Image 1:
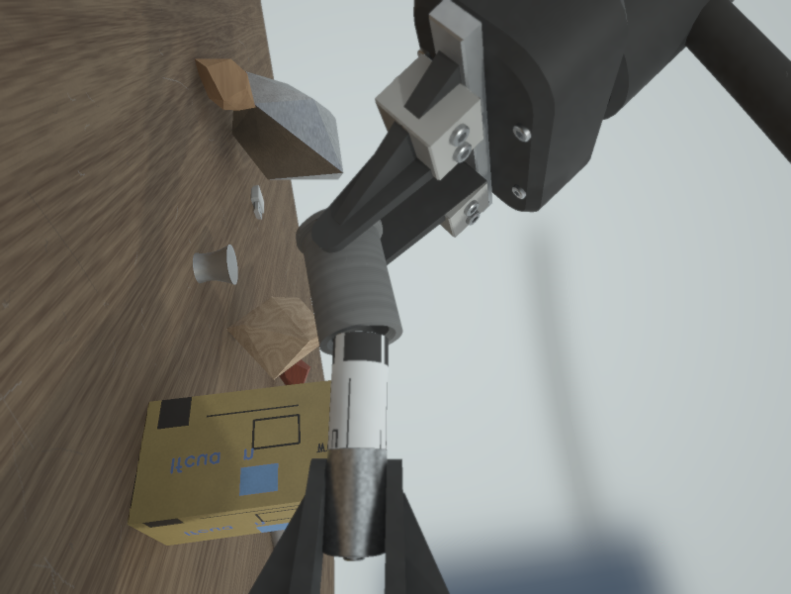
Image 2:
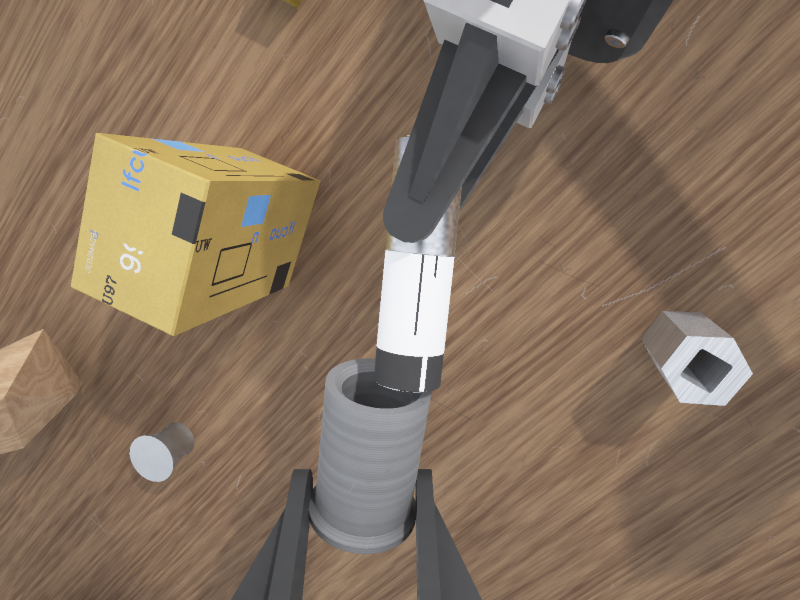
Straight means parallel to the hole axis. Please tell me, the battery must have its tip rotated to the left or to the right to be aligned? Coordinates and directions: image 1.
To the left.
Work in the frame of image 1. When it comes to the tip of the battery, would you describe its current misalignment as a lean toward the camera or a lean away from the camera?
Toward
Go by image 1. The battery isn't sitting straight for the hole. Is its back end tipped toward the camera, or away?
Away
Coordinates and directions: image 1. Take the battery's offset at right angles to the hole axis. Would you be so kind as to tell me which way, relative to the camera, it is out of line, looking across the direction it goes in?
Toward the camera
